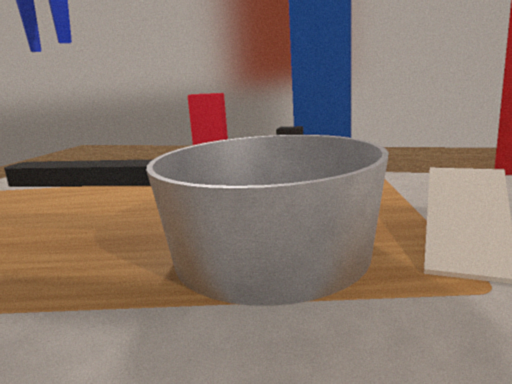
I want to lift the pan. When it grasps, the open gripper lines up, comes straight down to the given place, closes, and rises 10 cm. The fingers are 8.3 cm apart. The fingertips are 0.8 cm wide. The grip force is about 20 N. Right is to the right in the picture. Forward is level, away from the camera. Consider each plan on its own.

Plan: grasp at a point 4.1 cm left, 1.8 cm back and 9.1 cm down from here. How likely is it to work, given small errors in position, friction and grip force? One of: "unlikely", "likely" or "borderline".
unlikely

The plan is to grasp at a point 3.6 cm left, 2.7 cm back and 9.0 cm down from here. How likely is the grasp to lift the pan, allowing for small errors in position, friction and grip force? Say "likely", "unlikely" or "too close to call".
unlikely

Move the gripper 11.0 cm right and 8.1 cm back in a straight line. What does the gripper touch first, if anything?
Nothing

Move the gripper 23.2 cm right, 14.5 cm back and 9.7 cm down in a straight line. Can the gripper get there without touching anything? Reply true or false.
false
